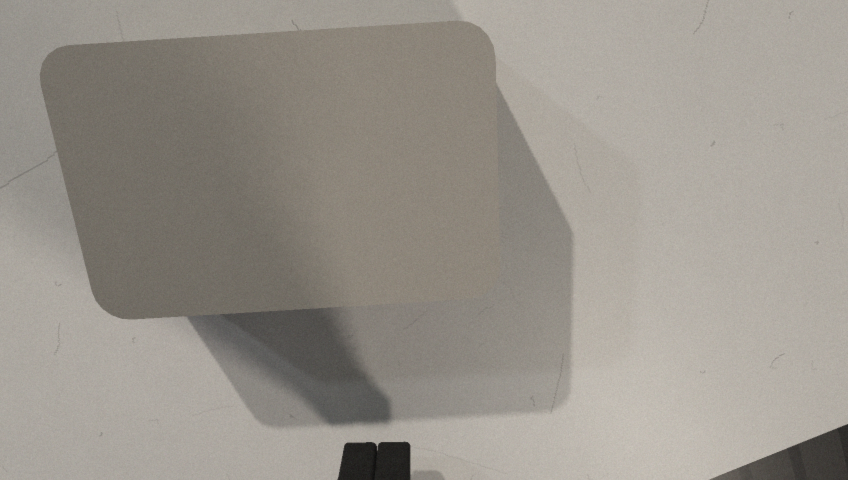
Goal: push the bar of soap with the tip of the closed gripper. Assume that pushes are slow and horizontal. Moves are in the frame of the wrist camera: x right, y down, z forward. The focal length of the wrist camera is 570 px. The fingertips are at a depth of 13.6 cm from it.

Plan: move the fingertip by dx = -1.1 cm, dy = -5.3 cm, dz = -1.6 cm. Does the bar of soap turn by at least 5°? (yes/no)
no
